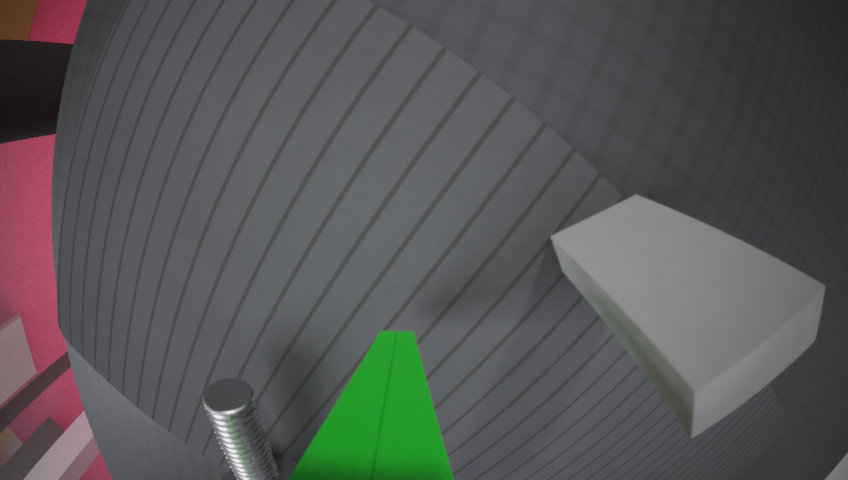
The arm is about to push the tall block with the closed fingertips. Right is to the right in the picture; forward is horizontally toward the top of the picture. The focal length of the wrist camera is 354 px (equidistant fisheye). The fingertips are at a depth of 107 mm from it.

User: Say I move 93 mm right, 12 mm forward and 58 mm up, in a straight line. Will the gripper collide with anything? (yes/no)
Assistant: no

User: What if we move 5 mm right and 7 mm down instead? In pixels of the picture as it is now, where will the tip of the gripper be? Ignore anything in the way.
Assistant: (416, 328)
